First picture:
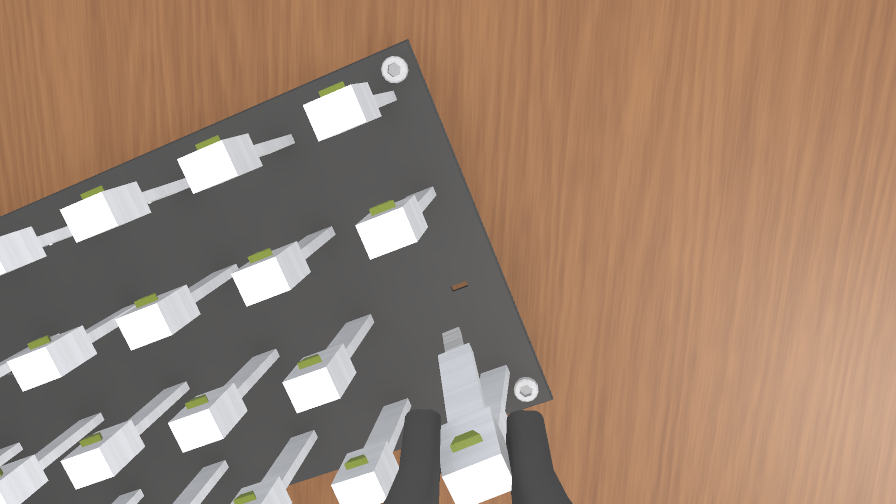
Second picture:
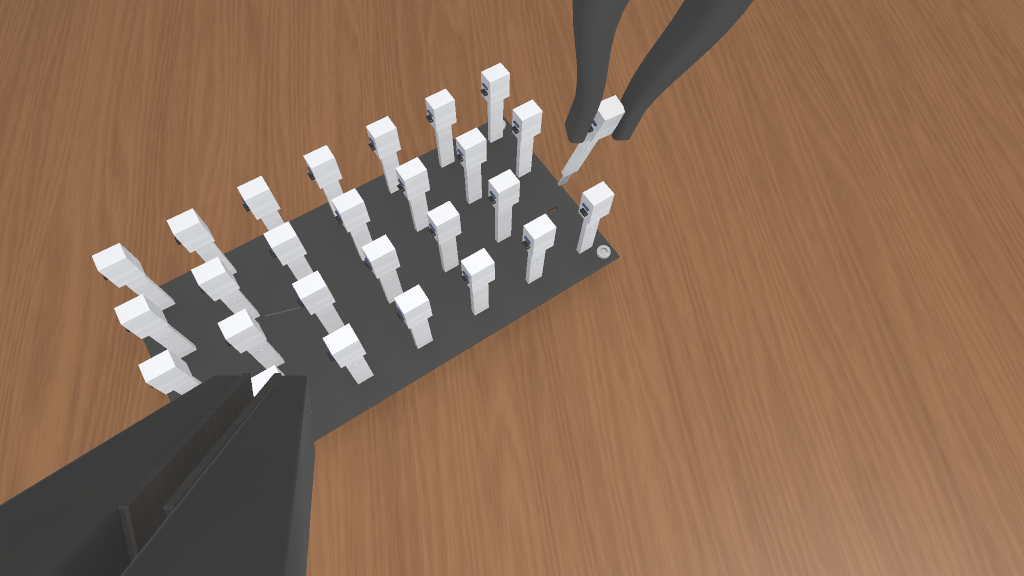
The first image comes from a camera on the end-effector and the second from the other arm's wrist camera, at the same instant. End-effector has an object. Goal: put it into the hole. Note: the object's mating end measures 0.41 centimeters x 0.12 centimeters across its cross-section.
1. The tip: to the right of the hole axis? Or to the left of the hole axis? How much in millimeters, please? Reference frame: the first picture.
right, 2.2 mm

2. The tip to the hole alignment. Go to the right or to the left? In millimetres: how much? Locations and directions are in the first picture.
left, 2.2 mm

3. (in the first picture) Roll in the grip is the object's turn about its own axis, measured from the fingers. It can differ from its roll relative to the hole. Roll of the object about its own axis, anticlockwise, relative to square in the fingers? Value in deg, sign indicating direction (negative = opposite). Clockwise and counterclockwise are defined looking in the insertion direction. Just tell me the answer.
22.5

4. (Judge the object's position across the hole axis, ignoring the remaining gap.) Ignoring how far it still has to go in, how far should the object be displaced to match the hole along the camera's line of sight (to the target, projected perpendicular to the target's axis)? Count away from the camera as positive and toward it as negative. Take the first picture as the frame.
-2.8 mm

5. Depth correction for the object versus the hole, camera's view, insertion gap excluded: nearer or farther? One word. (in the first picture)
nearer

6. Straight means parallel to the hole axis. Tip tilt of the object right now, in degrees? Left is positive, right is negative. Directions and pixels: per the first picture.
+13.5°

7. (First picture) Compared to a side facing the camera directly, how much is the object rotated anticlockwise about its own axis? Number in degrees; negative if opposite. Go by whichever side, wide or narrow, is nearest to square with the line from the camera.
12.5

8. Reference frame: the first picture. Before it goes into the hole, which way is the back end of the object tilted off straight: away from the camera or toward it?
The back end is tilted 2.9° away from the camera.

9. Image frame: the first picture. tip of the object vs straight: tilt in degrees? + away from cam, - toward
-2.9°
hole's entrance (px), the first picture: (459, 286)
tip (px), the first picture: (451, 332)
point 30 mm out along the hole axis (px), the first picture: (444, 324)
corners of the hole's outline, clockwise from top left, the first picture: (450, 286), (466, 280), (468, 286), (452, 291)
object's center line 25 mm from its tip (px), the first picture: (462, 388)
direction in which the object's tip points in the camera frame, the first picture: [-0.09, -0.36, 0.93]
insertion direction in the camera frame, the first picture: [0.12, -0.24, 0.96]
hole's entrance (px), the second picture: (552, 209)
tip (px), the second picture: (561, 183)
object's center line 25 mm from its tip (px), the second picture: (581, 152)
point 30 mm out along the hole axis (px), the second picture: (558, 171)
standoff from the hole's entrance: 25.6 mm
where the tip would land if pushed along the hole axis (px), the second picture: (556, 215)
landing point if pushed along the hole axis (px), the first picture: (463, 299)

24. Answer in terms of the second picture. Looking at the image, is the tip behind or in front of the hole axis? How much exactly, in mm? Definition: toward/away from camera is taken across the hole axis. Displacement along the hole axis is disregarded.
in front, 2.8 mm
